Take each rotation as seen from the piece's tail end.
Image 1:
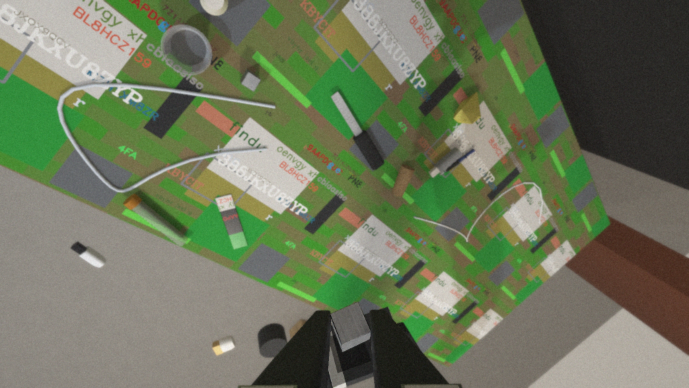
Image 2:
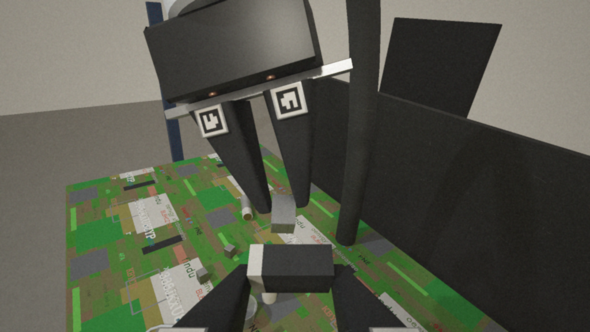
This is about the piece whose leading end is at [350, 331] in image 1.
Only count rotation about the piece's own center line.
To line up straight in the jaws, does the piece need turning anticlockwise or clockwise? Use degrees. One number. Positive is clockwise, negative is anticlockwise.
23
